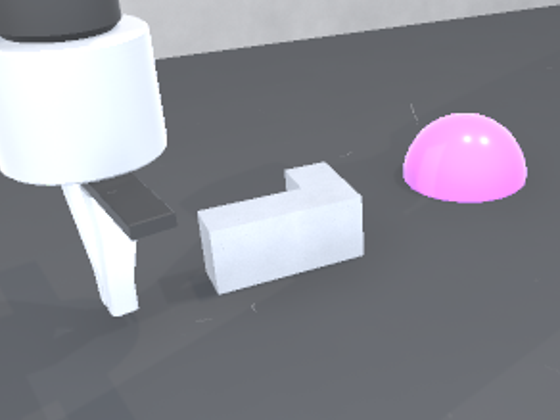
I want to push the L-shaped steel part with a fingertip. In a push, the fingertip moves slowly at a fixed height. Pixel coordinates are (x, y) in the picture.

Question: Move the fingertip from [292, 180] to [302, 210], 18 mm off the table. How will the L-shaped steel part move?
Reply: It slides, and turns clockwise by about 15° (seen from above).
